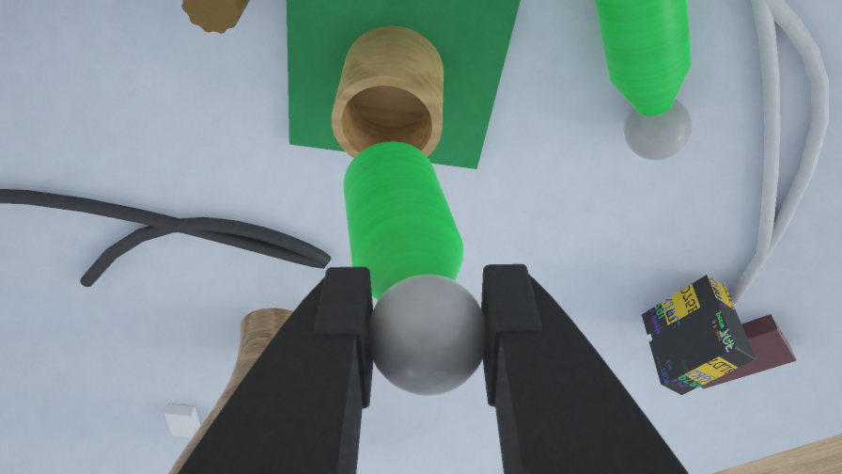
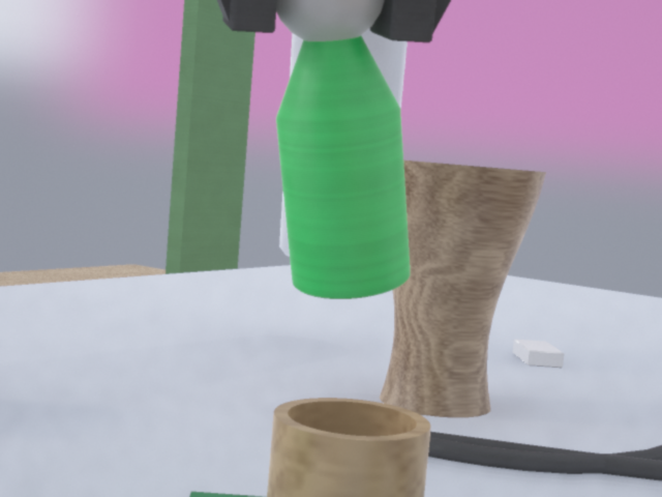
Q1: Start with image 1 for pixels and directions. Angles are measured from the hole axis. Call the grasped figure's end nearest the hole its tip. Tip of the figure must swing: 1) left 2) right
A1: 2
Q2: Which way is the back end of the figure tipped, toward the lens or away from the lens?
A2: Toward the lens
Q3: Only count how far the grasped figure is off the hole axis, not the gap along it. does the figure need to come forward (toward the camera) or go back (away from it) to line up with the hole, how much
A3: back, 3 mm
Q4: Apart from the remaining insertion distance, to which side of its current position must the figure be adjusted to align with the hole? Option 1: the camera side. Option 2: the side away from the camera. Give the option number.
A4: 2
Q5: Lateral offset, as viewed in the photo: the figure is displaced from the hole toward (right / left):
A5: Right
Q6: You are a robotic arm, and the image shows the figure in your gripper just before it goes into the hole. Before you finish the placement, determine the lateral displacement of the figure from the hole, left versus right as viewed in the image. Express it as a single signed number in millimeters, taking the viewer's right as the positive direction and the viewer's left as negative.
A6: +3 mm
